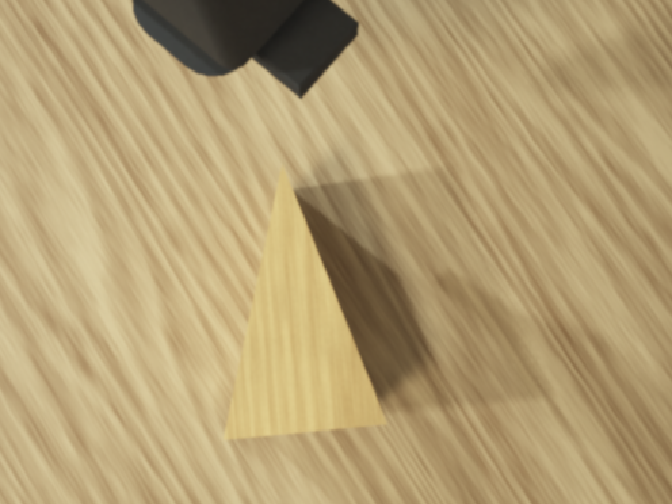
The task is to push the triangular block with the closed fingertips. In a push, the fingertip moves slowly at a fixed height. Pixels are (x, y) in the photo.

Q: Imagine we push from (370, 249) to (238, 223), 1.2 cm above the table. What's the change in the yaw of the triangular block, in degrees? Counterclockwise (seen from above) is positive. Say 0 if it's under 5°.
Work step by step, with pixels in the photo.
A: In the photo, it goes mostly left.
The center of mass is at (301, 337).
The push's line passes above the center of mass.
Pushing left, above the center of mass, turns it counterclockwise.
Answer: 32
